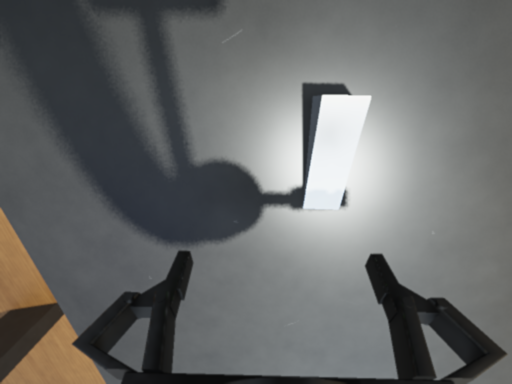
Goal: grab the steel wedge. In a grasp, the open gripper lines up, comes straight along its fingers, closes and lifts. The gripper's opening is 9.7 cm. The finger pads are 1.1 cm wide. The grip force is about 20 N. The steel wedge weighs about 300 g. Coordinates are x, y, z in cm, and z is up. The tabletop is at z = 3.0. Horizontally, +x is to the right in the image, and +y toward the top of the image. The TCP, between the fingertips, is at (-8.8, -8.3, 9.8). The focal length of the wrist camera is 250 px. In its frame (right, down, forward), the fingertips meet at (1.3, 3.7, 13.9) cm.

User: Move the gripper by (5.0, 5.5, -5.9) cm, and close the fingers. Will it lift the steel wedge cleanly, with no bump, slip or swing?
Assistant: Yes
